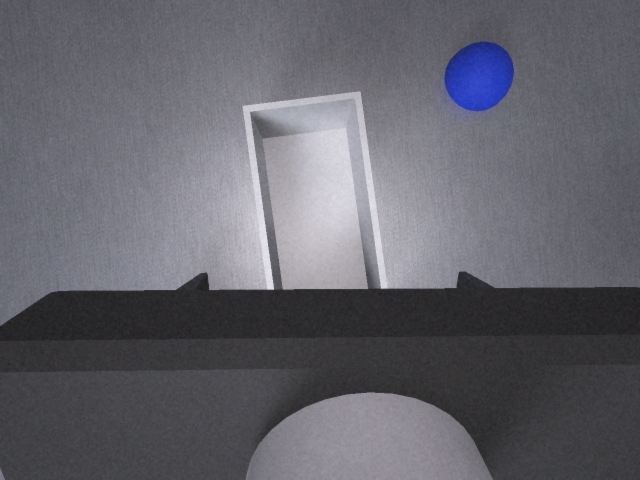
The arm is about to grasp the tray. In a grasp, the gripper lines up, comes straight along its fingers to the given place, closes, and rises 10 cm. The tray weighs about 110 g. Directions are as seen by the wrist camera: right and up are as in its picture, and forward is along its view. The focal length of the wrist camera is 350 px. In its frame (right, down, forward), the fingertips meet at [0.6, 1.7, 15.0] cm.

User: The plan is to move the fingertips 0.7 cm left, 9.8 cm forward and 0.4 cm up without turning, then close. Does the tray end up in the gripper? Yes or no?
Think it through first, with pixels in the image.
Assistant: Open fingertips: [242, 259] and [393, 258]
Their height above the table: 2.4 cm
Way in: clear.
The fingers overlap it by 3.8 cm from their tips.
Width at the pads: 7.5 cm
Once gripped, the pads press on it about 5° from head-on.
Weight: about 110 g
Center of mass: [316, 218]
The pads can hold that.
Answer: Yes

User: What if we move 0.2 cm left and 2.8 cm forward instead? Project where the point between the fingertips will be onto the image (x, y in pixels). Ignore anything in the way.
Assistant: [328, 274]

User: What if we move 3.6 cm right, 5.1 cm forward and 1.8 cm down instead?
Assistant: [393, 302]

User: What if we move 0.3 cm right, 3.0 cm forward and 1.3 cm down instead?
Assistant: [337, 298]

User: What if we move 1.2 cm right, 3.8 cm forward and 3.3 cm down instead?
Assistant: [353, 332]

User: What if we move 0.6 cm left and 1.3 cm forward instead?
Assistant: [319, 277]

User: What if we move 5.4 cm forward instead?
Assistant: [330, 269]

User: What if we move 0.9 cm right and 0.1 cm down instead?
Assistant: [354, 283]

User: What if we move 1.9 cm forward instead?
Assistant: [332, 275]
